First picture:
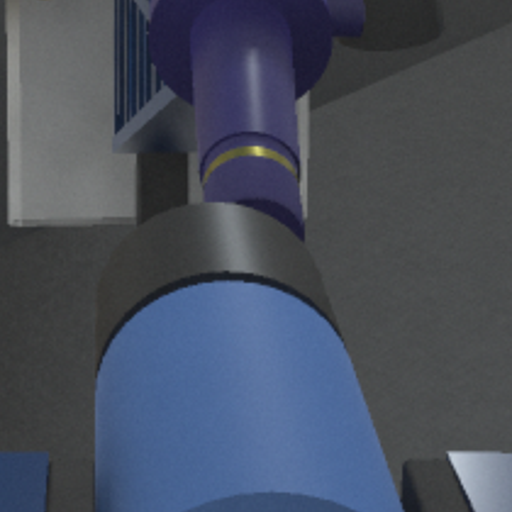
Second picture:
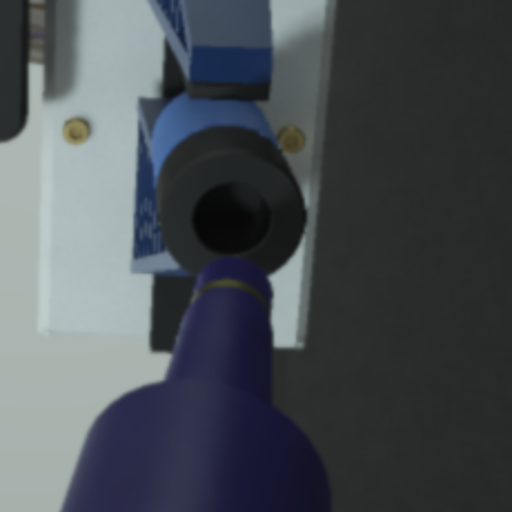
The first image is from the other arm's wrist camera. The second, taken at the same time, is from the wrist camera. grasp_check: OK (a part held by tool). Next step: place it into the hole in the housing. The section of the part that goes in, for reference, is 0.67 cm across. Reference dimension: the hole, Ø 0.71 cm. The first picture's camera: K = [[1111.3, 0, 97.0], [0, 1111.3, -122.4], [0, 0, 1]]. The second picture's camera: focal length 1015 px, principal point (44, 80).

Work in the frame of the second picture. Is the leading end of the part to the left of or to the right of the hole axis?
left
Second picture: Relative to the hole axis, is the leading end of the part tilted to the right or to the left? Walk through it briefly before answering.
Leading end at (234, 289)
20 mm back along its center line: (210, 434)
If it were straight, that would be at (265, 420)
The difference has a component of 57.2 px to the left
At about 14.62 px/mm, that's 57.2 / 14.62 = 3.9 mm
Its back end leans asin(3.9 / 20) = 11° that way, so its leading end points to the right
Answer: right
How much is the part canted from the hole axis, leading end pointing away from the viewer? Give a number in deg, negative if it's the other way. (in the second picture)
-1
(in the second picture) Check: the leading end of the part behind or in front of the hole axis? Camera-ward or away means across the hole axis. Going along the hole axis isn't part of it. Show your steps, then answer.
The second picture: leading end at (234, 289), hole at (232, 219)
The first picture: leading end at (254, 237), hole at (209, 303)
Let g be the gap along the axis, d the offset away from the second picture's camera, and s the offset to the right in the second picture
s ≈ -1.4 mm
In the second picture it looks 5.9 mm out along the axis: 0.39 g + 0.92 d + 0.02 s = 5.9
In the first picture it looks 3.6 mm out along the axis: 0.55 g - 0.38 d - 0.75 s = 3.6
Solving: g = 7.0 mm, d = 3.5 mm
Answer: behind
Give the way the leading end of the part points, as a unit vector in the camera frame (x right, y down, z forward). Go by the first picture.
[-0.08, 0.38, -0.92]
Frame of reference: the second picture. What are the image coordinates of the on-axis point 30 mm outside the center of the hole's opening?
(281, 395)
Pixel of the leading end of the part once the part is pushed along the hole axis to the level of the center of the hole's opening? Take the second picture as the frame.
(226, 256)
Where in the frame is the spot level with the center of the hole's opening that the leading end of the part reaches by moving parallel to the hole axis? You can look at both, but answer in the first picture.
(270, 298)
